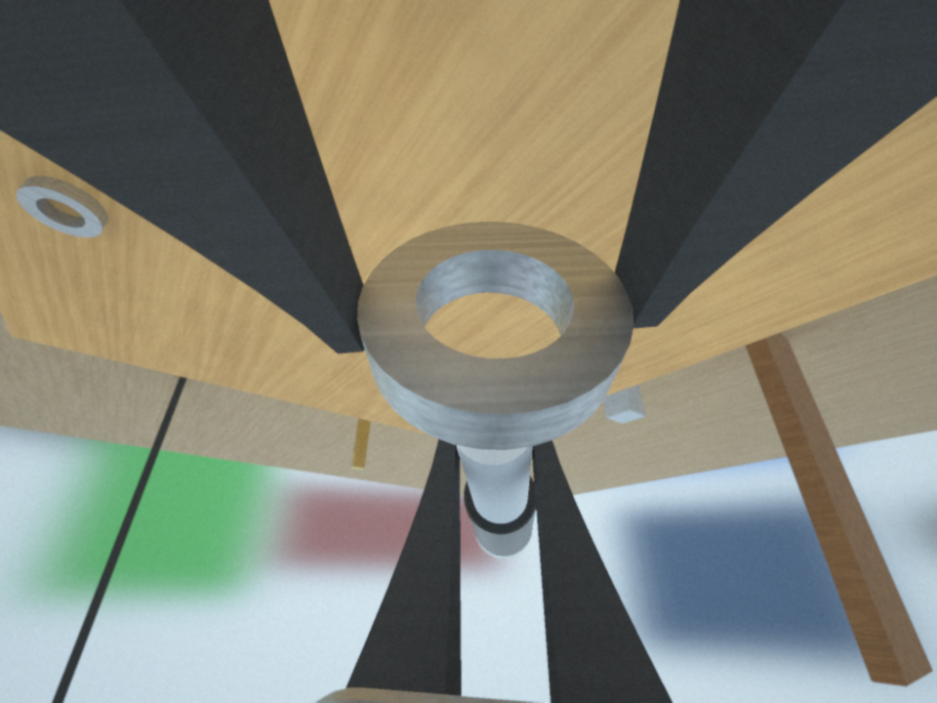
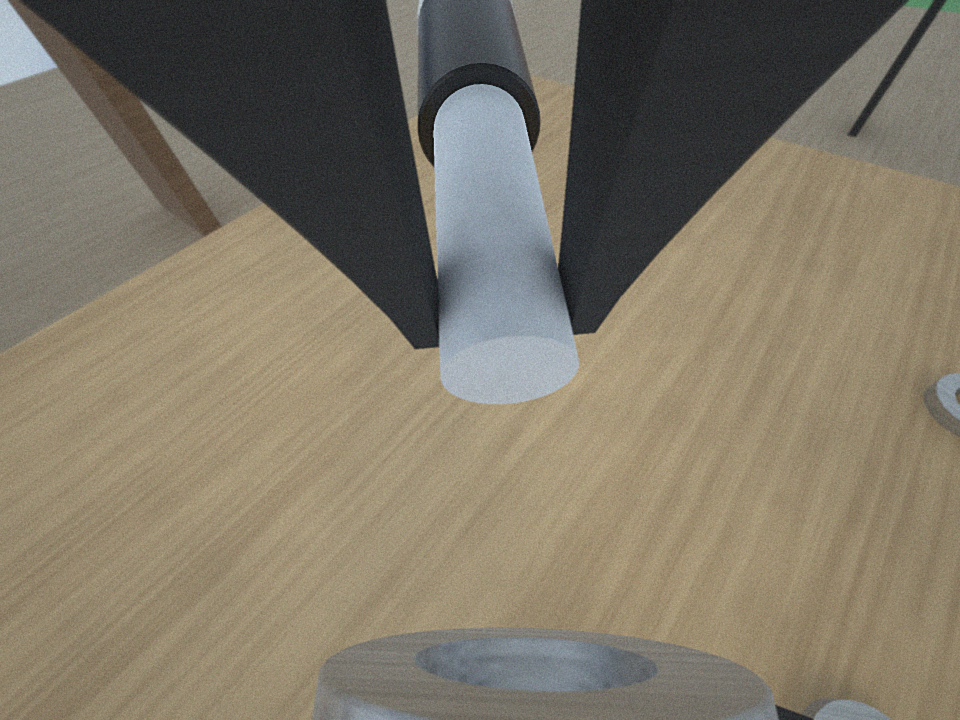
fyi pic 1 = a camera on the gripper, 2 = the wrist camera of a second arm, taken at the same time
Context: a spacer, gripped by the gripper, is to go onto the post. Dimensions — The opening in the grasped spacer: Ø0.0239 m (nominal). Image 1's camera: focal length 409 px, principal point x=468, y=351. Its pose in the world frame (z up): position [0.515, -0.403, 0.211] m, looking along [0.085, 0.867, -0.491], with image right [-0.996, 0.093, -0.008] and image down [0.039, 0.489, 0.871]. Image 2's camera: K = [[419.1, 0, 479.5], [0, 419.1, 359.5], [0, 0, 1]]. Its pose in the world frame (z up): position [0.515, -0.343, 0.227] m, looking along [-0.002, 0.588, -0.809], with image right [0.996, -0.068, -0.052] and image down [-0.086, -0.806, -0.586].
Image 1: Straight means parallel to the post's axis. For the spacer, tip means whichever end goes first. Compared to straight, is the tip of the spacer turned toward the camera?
Yes

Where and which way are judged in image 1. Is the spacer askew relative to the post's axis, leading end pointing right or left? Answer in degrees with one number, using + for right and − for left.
-6

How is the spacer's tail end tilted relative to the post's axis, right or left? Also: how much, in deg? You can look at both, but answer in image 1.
6 degrees right

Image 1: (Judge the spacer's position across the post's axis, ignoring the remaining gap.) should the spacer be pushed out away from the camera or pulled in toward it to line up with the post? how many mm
pulled in toward the camera, 0.8 mm

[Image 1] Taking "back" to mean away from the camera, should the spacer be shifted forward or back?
forward

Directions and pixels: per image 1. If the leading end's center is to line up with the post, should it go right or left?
Left

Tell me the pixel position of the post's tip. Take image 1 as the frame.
x=492, y=424

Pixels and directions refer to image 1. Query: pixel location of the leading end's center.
x=491, y=339

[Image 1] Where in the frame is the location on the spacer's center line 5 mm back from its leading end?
x=492, y=319

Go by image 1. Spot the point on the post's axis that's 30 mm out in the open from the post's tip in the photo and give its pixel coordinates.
x=485, y=351

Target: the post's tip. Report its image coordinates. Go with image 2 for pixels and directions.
x=509, y=374

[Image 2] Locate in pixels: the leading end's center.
x=532, y=657

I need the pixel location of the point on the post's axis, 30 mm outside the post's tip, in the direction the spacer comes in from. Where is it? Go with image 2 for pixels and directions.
x=541, y=631

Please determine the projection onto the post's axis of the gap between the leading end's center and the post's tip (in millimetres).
32.2

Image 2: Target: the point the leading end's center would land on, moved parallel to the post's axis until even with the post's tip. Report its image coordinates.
x=501, y=378

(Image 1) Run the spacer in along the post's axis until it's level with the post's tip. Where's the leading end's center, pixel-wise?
x=497, y=420
